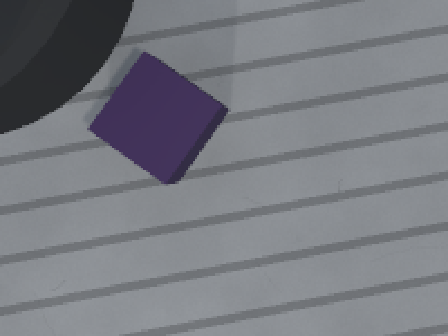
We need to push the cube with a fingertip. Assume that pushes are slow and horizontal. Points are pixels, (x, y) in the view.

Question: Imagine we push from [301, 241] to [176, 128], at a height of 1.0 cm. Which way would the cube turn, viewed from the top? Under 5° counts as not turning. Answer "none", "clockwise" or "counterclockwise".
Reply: none
